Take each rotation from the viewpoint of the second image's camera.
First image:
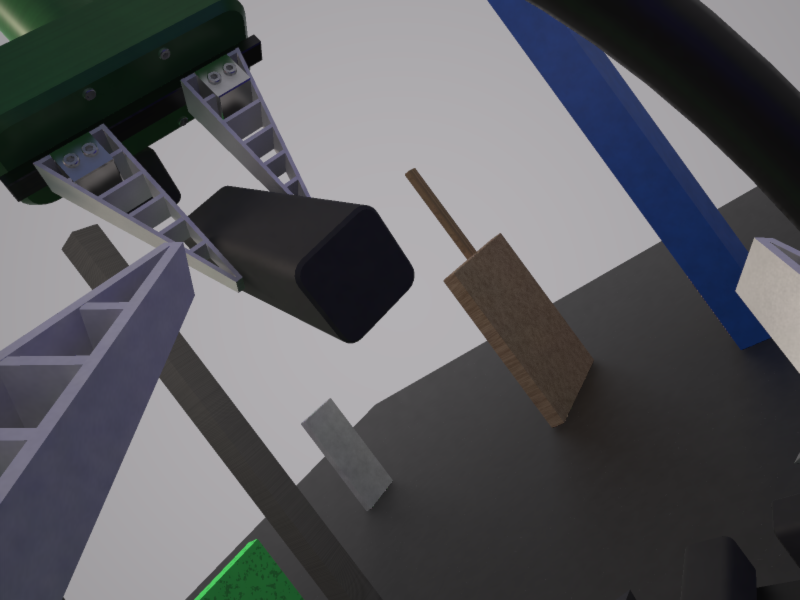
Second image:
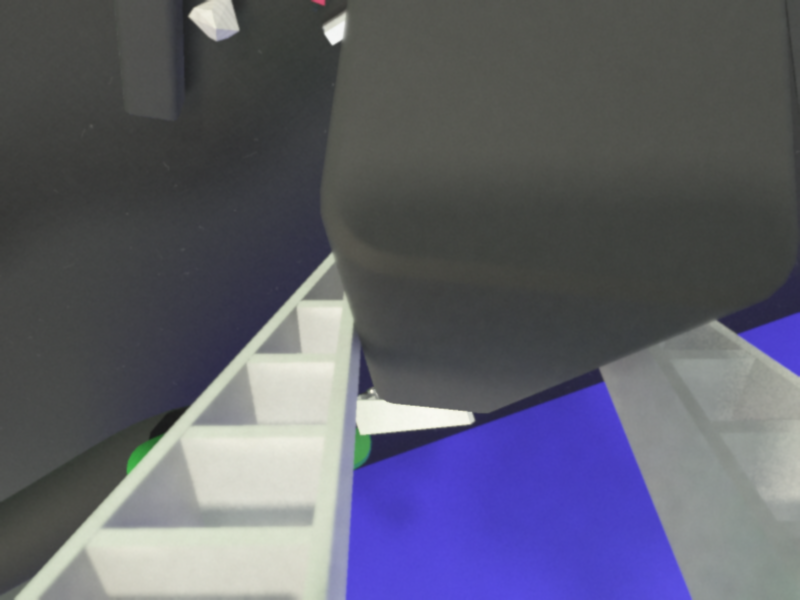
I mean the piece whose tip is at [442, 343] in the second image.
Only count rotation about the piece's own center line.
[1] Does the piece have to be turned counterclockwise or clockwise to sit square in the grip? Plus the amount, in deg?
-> 6° counterclockwise
